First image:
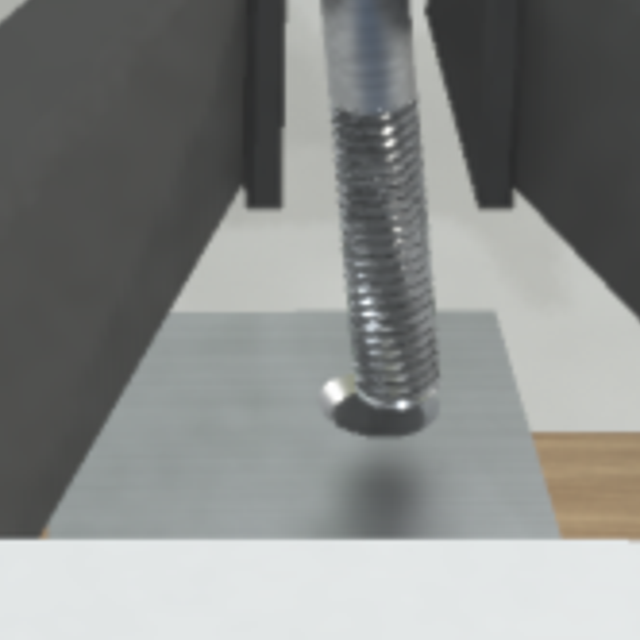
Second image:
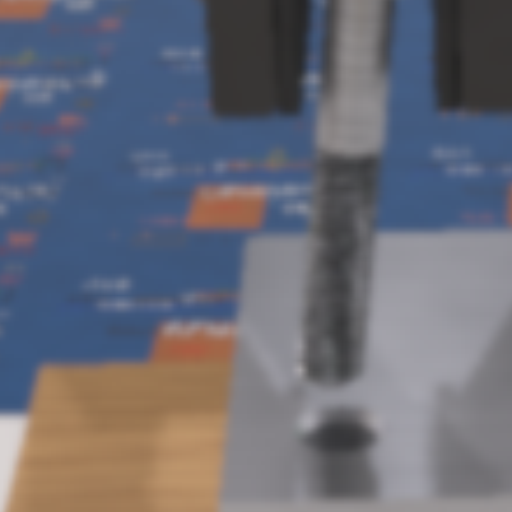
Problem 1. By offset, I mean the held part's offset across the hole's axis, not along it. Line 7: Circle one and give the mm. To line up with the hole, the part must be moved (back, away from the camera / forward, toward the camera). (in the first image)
Back, away from the camera, 3 mm
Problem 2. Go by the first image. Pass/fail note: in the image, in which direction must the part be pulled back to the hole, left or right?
Left
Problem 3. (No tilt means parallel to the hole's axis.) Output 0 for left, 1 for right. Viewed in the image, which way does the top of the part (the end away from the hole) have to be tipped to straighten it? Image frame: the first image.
1
